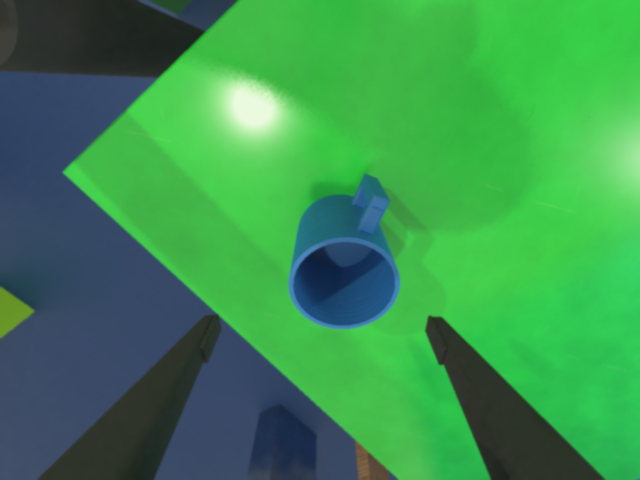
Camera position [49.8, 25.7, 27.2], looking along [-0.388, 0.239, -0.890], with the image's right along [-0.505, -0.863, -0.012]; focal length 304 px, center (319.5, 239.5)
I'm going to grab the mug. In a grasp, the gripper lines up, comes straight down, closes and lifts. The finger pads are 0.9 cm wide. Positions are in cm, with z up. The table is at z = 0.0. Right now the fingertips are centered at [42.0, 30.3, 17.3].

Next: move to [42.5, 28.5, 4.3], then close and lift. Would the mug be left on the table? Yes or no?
No
